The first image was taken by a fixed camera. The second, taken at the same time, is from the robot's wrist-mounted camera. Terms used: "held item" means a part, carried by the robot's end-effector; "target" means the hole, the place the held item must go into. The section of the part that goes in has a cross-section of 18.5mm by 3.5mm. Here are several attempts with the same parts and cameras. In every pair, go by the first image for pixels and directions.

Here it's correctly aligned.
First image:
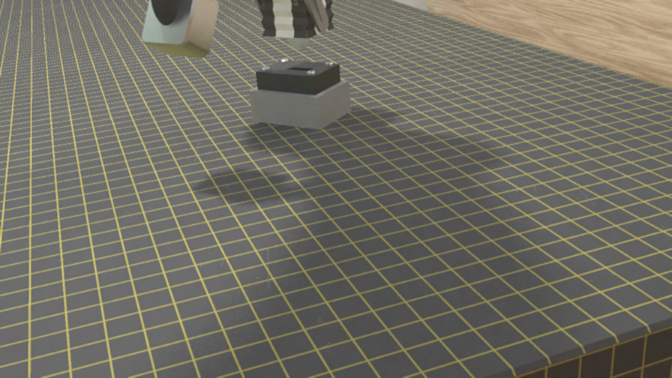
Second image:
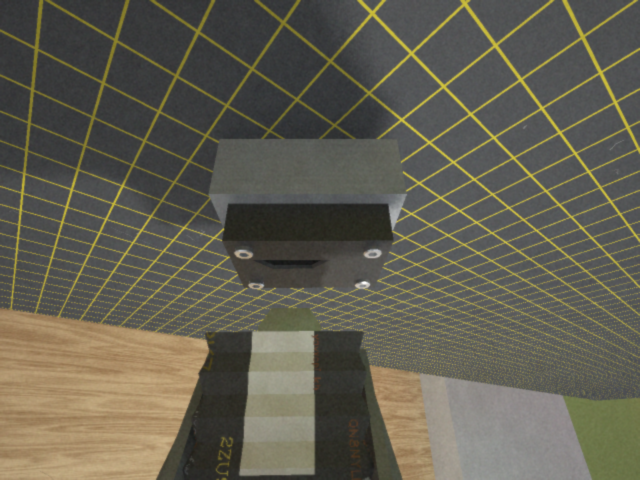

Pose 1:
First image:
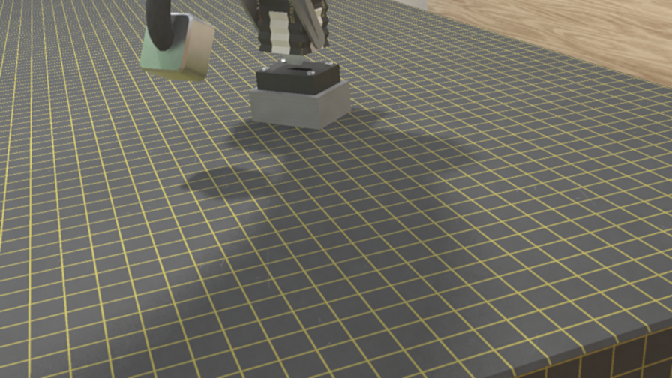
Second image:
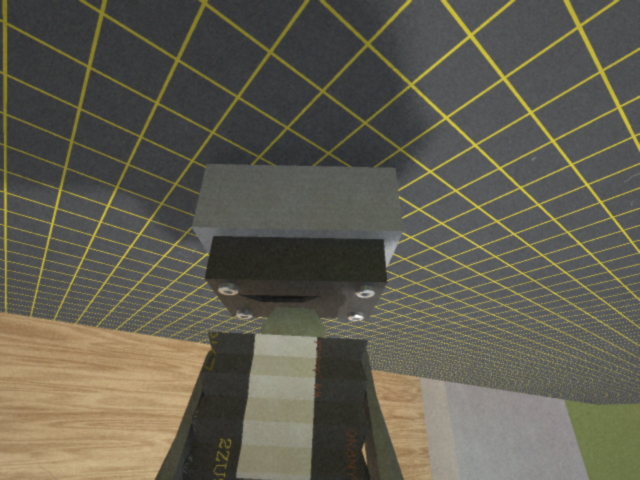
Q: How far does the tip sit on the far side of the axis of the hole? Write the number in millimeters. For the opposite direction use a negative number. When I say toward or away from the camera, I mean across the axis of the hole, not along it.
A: 2
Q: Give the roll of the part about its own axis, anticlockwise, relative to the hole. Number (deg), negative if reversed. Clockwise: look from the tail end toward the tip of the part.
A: 0
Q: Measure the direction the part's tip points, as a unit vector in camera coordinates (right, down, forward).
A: [0.03, 0.92, 0.39]
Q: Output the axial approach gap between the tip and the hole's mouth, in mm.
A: 3

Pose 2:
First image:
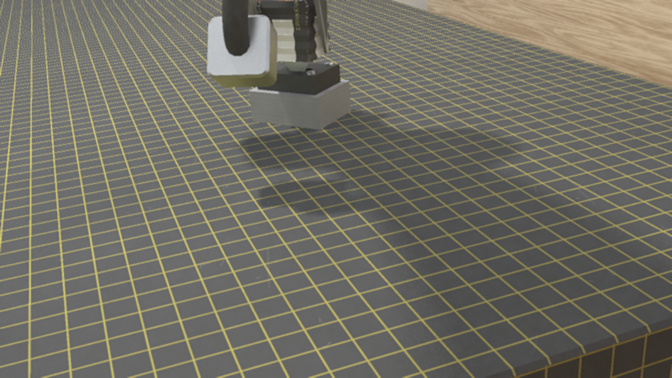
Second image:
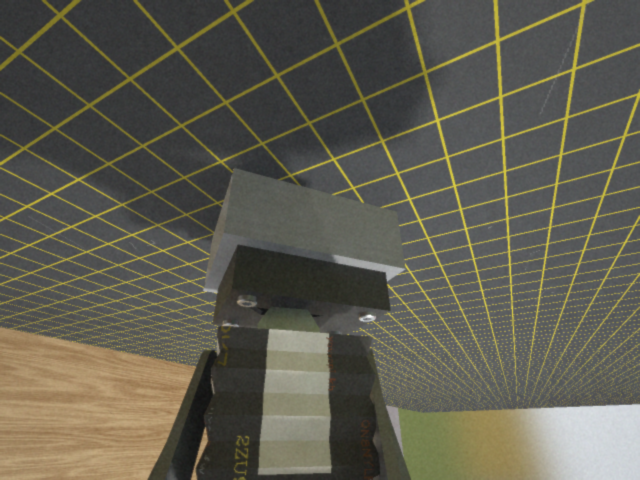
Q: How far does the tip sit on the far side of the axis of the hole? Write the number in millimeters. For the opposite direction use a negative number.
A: -5
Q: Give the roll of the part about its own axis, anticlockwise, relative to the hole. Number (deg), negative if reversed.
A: 8
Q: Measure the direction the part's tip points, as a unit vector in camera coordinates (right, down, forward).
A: [0.06, 0.91, 0.41]
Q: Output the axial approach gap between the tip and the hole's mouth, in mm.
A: 0

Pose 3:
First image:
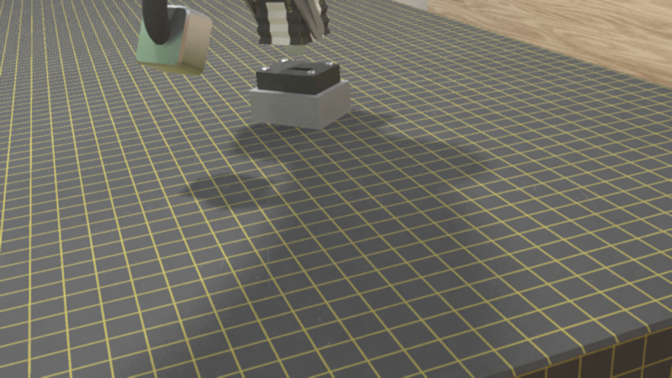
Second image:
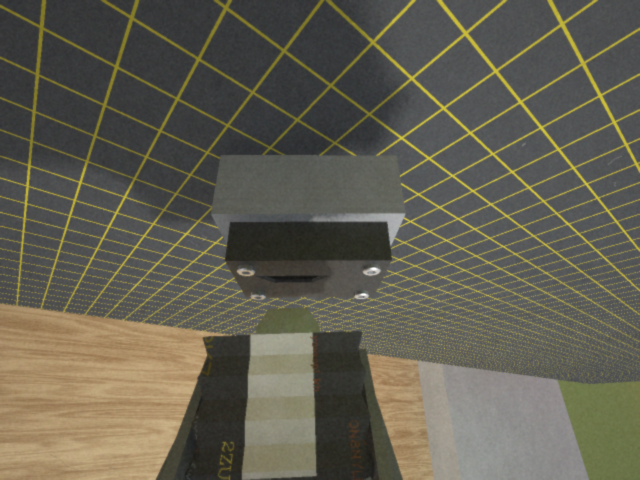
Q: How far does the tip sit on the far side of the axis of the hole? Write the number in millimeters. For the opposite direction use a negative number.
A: -5
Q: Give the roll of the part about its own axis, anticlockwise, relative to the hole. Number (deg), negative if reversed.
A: 0
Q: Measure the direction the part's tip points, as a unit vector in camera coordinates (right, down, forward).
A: [0.11, 0.91, 0.40]
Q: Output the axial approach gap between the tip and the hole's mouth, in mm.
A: 12

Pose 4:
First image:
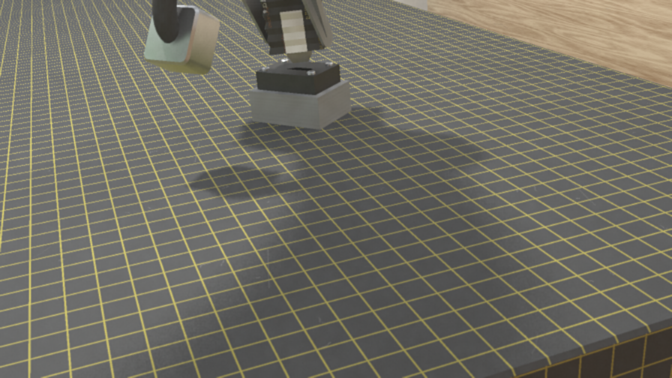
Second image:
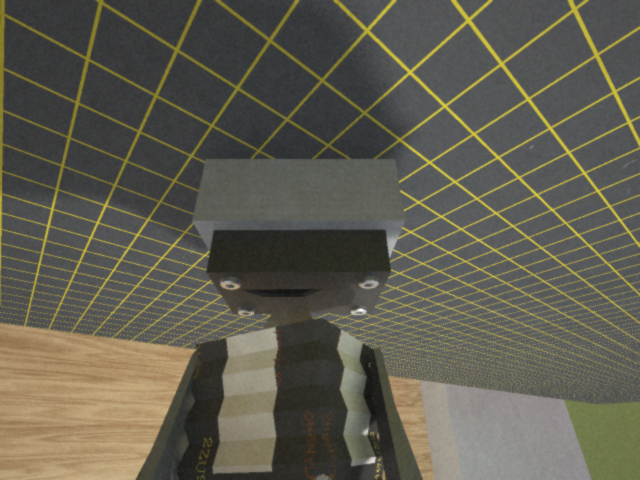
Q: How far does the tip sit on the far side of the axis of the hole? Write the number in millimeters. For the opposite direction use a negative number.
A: 3
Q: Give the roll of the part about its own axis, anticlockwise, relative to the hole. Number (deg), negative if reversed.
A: 28
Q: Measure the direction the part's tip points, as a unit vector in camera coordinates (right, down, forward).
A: [0.12, 0.90, 0.41]
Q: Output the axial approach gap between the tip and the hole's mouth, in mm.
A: 5

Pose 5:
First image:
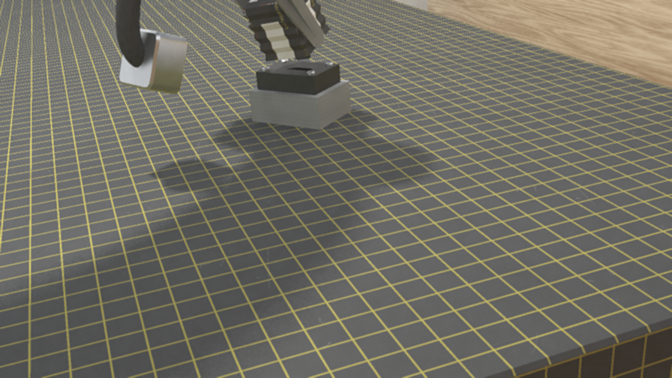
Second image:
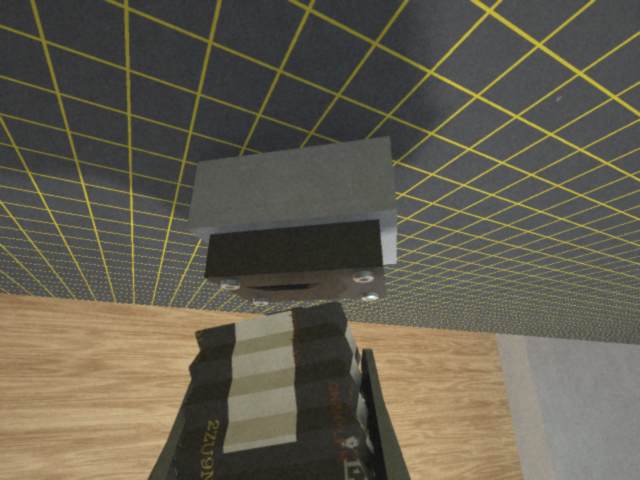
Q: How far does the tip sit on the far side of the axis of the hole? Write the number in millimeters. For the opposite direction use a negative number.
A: 2
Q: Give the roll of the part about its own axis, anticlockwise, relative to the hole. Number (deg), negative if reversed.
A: 1
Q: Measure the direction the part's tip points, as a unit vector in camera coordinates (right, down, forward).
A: [0.37, 0.75, 0.55]
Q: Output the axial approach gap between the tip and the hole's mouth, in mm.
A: 7
